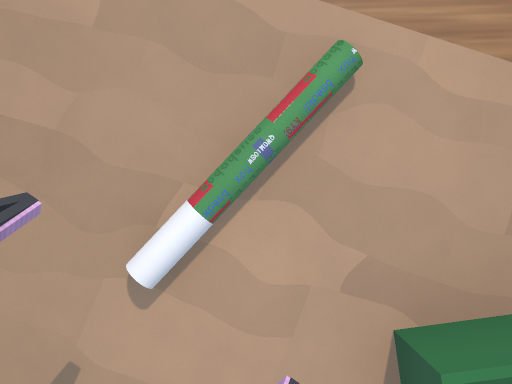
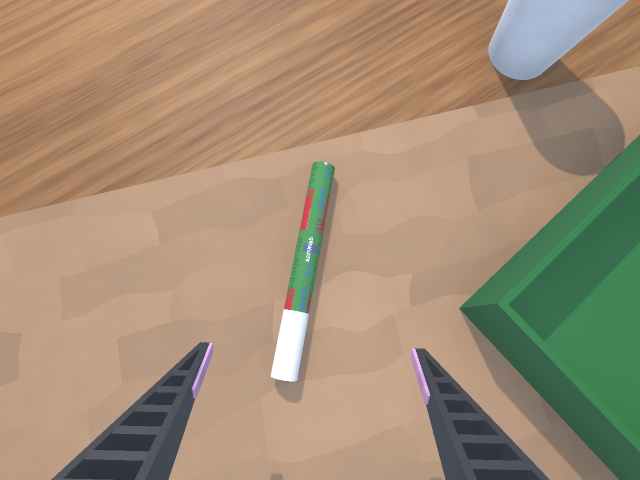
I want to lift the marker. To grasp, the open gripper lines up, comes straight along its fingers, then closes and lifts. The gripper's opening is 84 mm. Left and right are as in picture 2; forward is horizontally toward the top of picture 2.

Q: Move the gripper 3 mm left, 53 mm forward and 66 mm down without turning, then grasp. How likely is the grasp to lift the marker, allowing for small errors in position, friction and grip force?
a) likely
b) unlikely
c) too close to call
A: c

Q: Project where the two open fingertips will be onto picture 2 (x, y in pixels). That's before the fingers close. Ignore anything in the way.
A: (242, 253) and (373, 258)
